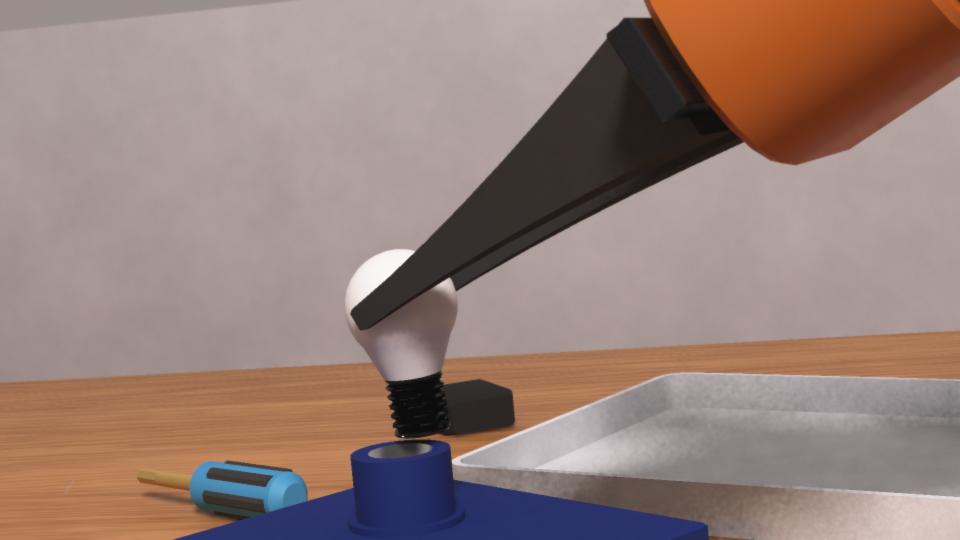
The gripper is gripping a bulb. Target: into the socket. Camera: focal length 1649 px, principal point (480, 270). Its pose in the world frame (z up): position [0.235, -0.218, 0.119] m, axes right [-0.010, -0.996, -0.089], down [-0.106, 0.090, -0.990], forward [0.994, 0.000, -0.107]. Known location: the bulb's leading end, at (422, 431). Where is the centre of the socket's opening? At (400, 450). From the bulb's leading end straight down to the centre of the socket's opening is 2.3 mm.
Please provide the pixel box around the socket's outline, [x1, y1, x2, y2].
[368, 443, 432, 458]

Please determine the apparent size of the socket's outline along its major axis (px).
65 px

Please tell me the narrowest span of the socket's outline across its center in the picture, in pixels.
14 px

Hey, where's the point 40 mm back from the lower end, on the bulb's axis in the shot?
(394, 264)

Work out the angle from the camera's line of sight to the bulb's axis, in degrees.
77.3°

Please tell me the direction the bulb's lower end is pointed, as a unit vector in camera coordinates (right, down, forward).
[0.16, 0.98, 0.13]

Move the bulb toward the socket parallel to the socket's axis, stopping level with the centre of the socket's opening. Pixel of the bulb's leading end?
(423, 440)

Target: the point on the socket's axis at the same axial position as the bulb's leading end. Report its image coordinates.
(399, 440)

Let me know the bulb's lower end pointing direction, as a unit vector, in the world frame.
[0.02, -0.07, -1.00]

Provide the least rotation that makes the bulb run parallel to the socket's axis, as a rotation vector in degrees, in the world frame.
[4, 1, 0]

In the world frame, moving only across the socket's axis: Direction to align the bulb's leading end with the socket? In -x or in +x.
-x

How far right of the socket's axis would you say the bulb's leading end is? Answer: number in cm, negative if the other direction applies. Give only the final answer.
0.56

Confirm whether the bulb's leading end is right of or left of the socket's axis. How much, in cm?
Right, 0.56 cm

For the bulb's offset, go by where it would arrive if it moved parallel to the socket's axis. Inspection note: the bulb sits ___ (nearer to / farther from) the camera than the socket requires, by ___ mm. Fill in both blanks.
Farther from, 8.3 mm

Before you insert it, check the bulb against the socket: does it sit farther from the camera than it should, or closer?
Farther

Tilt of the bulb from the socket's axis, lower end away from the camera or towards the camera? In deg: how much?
Away, 1.2°

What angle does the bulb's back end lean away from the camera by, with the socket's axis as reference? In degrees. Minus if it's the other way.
-1.2

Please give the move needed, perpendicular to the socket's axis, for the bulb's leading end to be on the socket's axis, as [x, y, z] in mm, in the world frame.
[-8.6, 5.2, 0.0]
